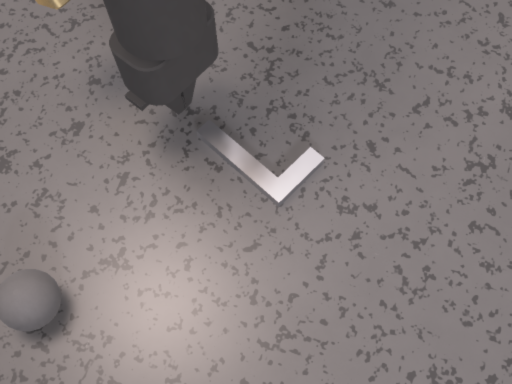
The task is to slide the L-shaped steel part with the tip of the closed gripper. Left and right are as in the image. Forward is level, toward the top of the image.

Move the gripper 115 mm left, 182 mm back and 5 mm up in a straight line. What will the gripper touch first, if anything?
The ball
